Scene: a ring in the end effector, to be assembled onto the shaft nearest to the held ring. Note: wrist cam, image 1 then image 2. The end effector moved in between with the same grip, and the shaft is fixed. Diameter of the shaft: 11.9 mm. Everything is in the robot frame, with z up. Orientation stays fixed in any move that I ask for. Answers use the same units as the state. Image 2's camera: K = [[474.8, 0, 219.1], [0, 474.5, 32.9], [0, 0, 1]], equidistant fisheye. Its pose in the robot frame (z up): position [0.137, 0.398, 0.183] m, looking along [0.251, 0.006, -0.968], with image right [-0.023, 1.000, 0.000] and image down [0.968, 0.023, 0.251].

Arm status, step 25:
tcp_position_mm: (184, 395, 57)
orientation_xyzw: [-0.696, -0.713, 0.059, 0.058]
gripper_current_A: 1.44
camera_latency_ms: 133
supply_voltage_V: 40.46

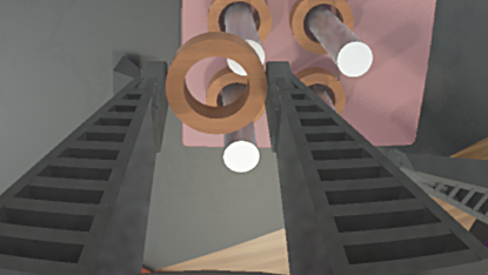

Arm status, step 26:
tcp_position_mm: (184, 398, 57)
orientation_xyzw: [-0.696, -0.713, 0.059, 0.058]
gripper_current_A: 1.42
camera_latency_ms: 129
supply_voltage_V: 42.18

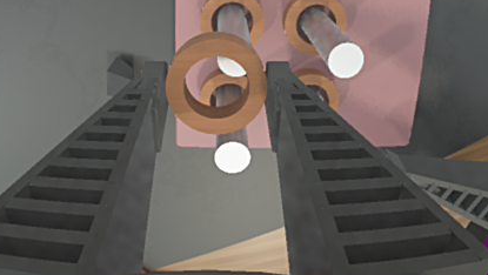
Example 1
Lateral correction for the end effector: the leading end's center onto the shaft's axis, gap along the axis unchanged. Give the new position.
(183, 404, 57)
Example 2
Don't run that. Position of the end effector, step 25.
(184, 395, 57)
